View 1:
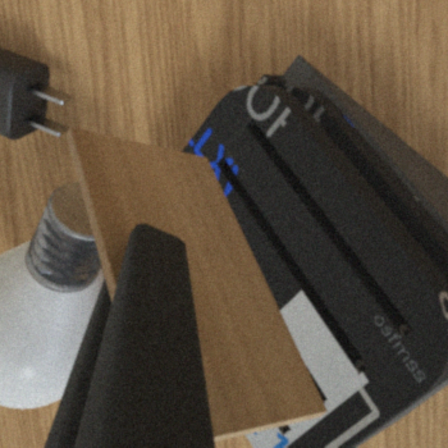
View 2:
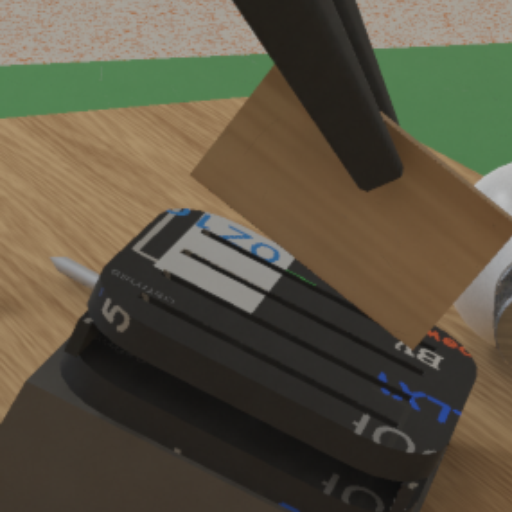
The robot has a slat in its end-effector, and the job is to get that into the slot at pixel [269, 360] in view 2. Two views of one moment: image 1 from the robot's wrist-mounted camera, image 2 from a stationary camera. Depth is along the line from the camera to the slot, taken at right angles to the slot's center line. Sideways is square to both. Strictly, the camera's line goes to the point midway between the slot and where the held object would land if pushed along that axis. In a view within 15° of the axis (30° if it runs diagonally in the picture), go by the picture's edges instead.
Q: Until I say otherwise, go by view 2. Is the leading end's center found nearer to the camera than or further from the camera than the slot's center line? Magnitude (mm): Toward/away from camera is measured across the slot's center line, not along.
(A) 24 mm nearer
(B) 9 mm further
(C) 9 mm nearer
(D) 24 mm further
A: B

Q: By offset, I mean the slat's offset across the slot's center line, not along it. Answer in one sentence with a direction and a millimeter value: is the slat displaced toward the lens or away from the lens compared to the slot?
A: It is displaced 9 mm away from the lens.

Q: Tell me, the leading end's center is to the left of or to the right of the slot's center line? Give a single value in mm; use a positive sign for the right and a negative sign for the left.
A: -3

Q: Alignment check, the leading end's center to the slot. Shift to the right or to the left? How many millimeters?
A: right, 3 mm

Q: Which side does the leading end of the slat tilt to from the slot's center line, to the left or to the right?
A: left

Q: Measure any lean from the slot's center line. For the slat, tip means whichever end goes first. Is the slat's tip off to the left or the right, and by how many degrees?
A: The left, 12°

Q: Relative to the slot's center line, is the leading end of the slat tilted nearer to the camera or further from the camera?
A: further

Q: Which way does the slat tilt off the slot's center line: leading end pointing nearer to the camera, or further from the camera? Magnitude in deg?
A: further, 8 degrees
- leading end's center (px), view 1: [255, 267]
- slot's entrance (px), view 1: [319, 216]
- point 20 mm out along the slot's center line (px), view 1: [269, 230]
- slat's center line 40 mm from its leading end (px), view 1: [105, 259]
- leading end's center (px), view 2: [302, 261]
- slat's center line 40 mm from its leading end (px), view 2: [405, 136]
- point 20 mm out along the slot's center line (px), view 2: [306, 285]
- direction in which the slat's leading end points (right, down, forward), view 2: [-0.61, 0.69, 0.39]
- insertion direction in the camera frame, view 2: [-0.45, 0.85, 0.28]
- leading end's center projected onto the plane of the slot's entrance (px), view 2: [264, 339]
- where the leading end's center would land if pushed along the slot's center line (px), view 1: [308, 248]
